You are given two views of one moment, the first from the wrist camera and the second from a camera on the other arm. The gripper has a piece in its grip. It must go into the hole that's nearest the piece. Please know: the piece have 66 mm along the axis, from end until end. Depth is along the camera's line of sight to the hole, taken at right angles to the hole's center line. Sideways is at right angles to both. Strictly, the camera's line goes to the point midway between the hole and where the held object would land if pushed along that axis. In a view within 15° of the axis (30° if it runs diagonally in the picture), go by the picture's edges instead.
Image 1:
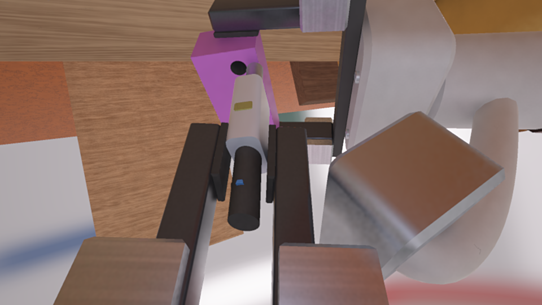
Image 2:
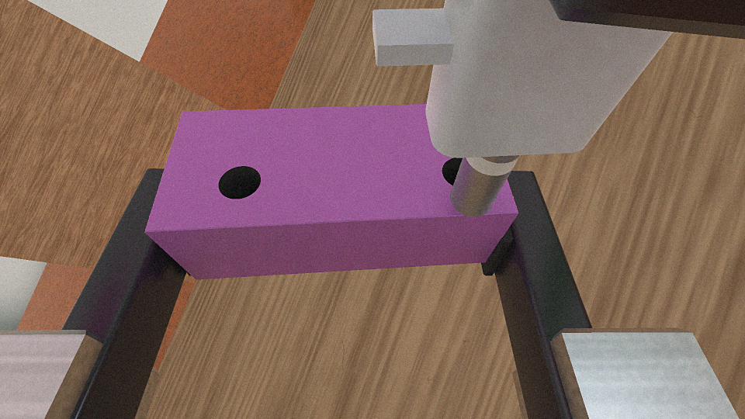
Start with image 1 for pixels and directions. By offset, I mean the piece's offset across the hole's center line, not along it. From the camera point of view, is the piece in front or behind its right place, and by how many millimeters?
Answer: In front, 2.2 mm

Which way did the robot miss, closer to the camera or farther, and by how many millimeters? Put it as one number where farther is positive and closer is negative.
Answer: -2.2 mm

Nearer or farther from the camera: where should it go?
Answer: farther

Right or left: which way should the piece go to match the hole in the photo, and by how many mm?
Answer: Left, 6.6 mm
